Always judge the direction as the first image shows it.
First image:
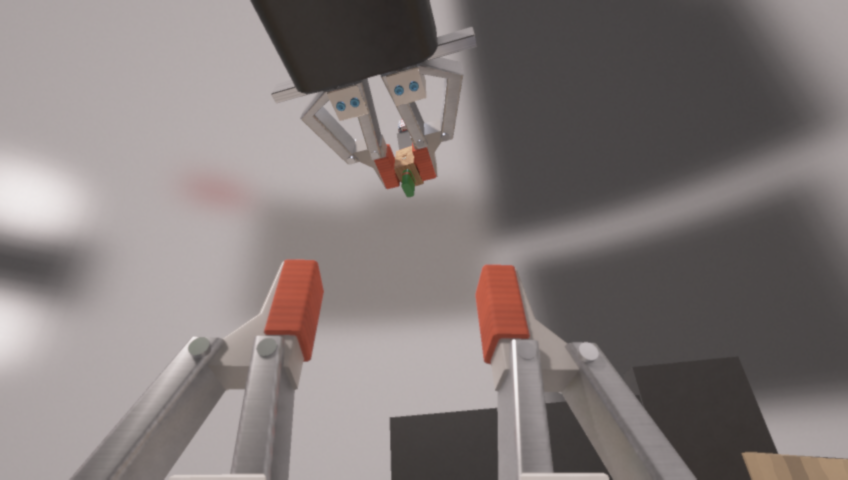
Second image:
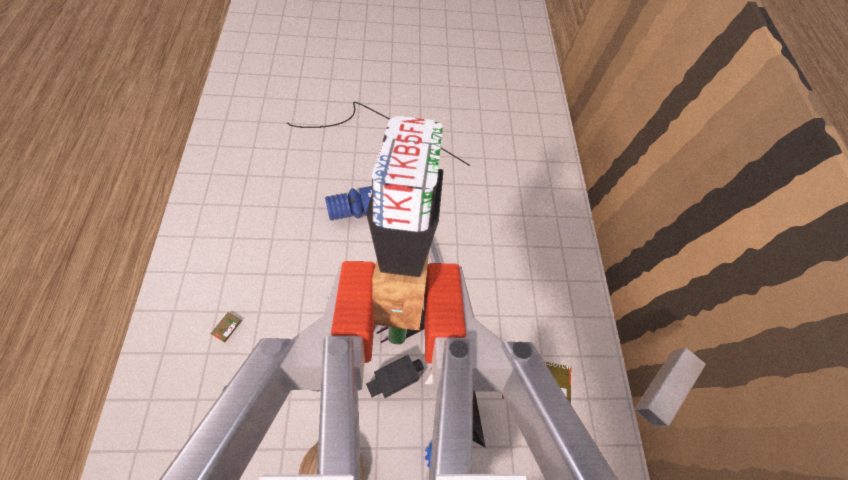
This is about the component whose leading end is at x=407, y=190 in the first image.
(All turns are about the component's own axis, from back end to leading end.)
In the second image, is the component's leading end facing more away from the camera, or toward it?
Away
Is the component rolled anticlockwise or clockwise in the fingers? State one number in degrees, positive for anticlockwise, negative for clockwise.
6
